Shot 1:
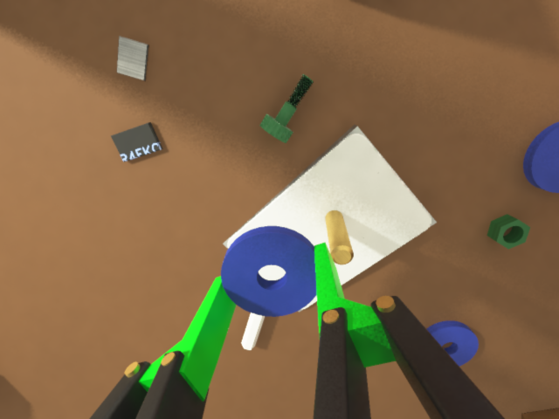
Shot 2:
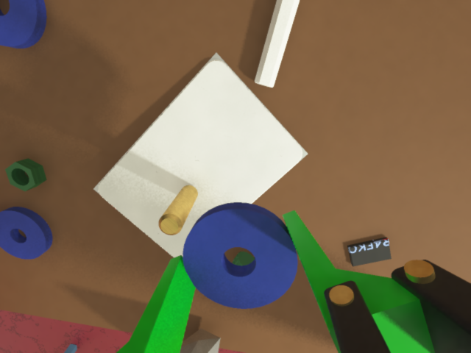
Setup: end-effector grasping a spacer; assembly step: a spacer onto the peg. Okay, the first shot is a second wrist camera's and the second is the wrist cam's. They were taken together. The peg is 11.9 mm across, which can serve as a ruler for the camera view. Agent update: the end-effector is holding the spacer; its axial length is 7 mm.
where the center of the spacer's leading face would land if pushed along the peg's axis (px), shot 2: (240, 231)
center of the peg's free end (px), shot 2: (169, 226)
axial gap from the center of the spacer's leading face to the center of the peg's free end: 17.2 mm
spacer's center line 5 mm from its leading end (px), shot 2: (239, 259)
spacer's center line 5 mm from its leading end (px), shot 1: (271, 275)
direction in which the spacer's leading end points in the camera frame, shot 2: [0.11, -0.28, 0.96]
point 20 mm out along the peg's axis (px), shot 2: (155, 249)
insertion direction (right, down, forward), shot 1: [0.09, -0.40, 0.91]
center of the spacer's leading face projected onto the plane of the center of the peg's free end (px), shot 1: (275, 249)
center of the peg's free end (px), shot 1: (342, 257)
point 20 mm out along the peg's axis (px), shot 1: (347, 281)

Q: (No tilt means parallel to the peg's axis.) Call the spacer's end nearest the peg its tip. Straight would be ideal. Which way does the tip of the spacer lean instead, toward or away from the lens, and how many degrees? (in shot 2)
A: Toward the lens, 1.7°

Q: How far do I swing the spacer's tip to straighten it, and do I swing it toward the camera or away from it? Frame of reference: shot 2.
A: 1.7°, away from the camera
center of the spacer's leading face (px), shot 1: (272, 268)
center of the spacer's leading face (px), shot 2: (240, 251)

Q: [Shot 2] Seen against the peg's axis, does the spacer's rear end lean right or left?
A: left

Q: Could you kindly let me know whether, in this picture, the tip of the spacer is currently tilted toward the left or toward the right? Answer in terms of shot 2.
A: The tip is tilted toward the right.

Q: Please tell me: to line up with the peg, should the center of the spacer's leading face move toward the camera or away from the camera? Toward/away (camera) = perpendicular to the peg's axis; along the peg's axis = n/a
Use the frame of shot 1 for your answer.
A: away

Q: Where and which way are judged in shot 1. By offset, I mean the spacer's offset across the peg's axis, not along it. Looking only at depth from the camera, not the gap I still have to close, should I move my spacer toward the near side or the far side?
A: Toward the far side.
